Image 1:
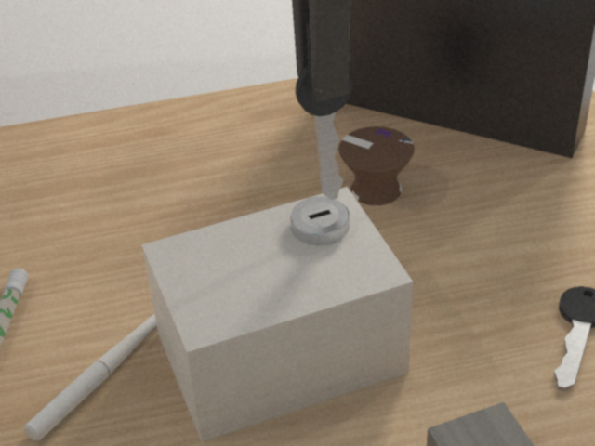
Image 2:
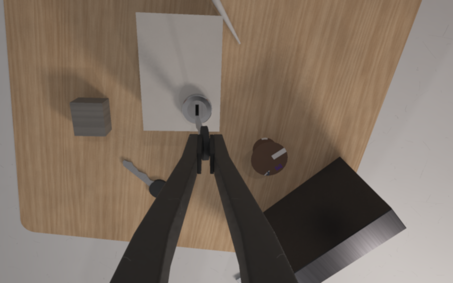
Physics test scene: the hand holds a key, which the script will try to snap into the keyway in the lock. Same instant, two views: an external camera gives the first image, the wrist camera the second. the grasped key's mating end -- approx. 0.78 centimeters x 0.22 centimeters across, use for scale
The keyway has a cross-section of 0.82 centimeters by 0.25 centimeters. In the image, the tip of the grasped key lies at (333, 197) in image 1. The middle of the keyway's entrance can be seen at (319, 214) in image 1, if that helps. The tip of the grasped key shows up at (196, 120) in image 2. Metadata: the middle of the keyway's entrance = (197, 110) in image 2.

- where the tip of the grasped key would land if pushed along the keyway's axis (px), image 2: (197, 117)

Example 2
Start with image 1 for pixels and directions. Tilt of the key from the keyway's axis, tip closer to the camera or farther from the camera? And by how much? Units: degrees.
7 degrees closer

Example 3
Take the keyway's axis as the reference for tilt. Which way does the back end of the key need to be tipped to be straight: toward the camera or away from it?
The back end needs to be tipped toward the camera.
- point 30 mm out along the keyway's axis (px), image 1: (317, 147)

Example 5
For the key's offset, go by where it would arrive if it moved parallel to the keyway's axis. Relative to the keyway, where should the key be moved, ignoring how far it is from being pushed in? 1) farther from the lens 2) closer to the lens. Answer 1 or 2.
2

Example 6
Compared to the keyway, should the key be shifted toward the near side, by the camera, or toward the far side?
Toward the near side, 2.0 mm.
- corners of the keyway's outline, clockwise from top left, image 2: (195, 104), (198, 104), (198, 115), (195, 115)
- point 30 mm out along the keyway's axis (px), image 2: (195, 123)
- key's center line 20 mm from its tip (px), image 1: (329, 148)
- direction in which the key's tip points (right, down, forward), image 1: [0.09, 0.82, 0.56]
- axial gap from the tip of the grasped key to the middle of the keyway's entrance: 6.0 mm
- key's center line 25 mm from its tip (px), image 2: (200, 132)
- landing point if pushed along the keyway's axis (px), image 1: (333, 210)
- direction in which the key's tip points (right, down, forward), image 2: [-0.19, -0.36, 0.91]

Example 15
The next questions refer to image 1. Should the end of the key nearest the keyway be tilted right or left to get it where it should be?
left

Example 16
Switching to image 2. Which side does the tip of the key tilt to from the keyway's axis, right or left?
left

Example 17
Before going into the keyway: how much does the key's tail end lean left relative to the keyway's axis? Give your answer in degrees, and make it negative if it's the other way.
-7
